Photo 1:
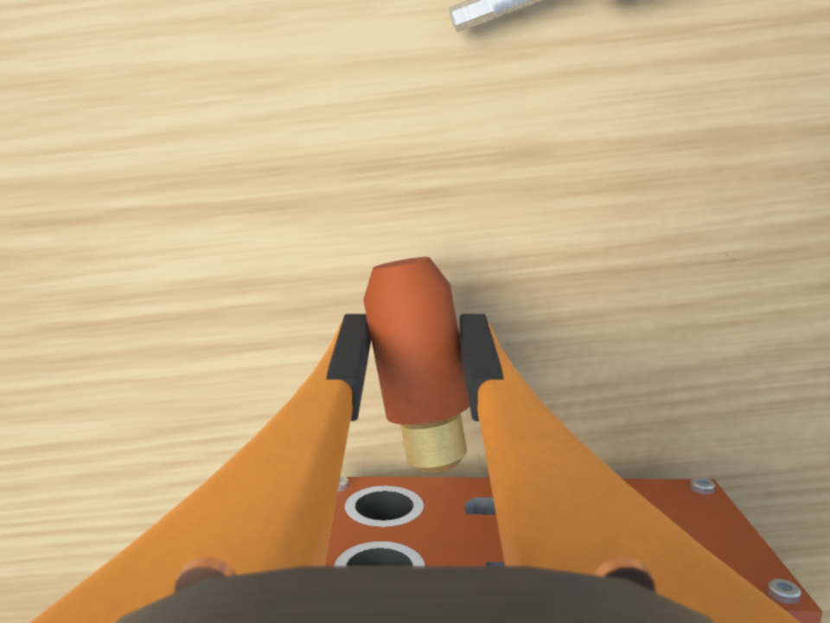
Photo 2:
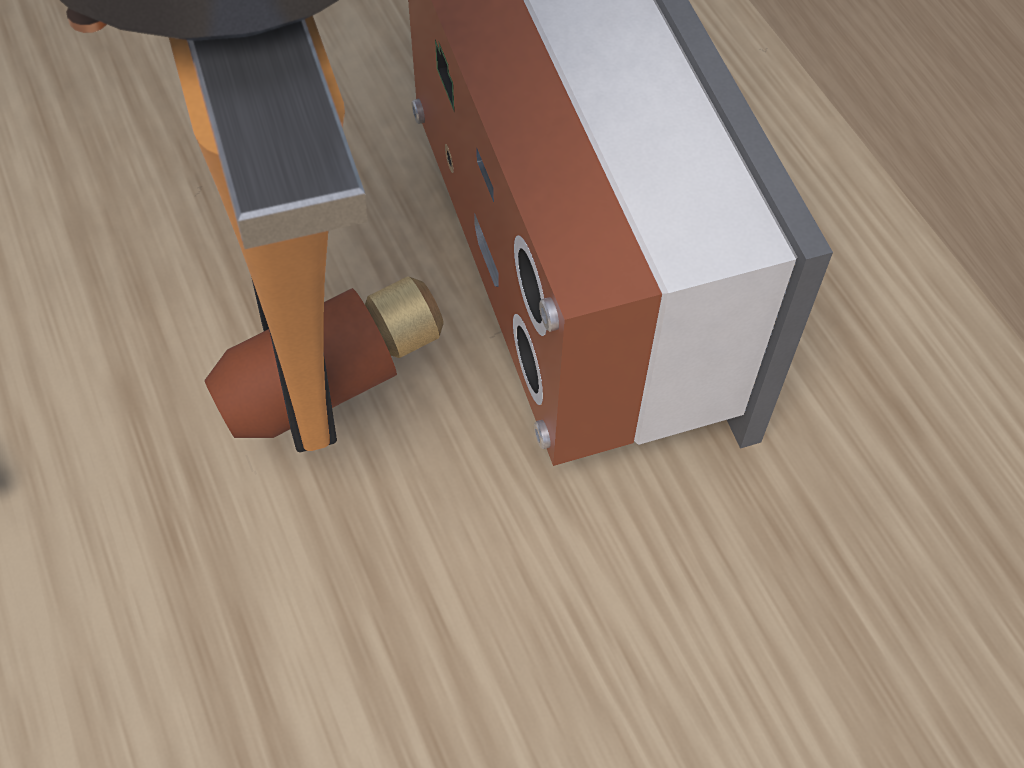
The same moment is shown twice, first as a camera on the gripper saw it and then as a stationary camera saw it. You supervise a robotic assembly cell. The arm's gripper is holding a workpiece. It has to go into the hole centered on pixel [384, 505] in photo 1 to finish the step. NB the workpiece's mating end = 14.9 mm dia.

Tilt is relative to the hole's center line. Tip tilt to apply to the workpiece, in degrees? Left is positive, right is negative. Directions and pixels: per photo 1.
+10.8°
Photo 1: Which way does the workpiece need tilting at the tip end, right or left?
Left
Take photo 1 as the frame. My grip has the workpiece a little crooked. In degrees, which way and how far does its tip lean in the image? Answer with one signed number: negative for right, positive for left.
-10.8°
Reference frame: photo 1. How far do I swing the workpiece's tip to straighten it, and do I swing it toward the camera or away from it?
5.5°, away from the camera
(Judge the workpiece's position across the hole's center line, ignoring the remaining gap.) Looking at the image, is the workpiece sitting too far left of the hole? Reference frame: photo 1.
No
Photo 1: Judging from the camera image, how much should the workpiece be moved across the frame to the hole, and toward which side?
14 mm toward the left
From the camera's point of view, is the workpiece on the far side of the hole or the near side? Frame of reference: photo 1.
The near side
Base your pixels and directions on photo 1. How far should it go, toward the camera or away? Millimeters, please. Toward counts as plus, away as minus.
-10 mm
